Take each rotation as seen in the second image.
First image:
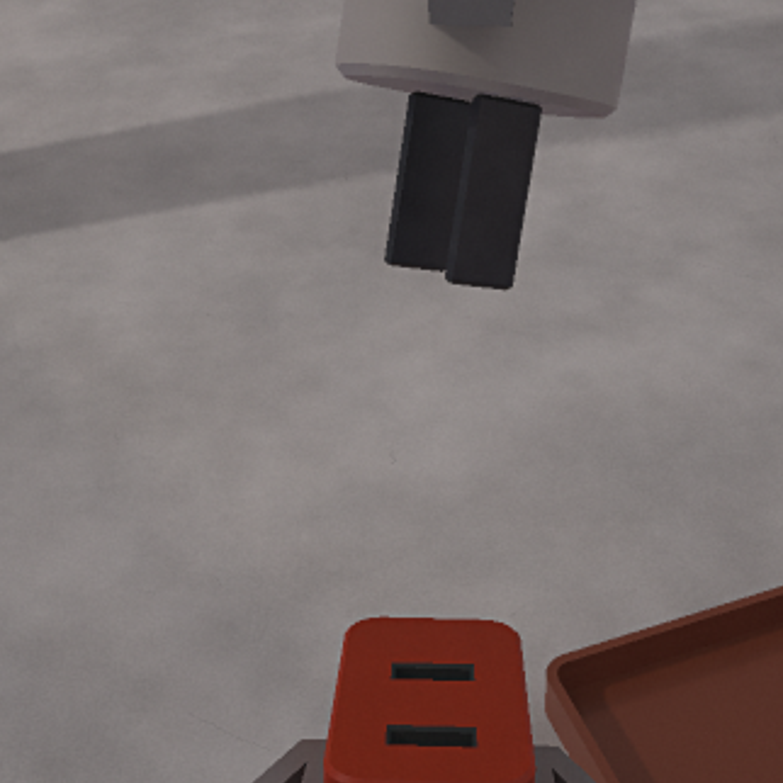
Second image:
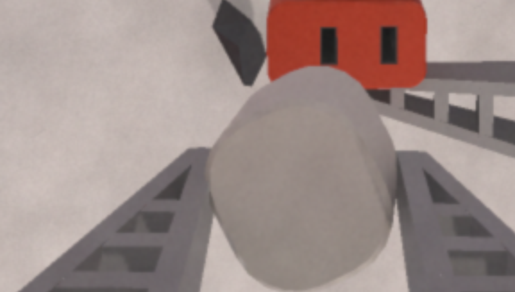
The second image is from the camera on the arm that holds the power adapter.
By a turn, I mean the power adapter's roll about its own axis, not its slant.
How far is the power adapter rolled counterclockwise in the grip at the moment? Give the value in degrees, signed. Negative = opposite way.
29
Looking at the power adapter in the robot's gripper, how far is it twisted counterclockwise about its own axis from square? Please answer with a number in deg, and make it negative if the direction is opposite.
29
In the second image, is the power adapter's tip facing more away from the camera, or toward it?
away
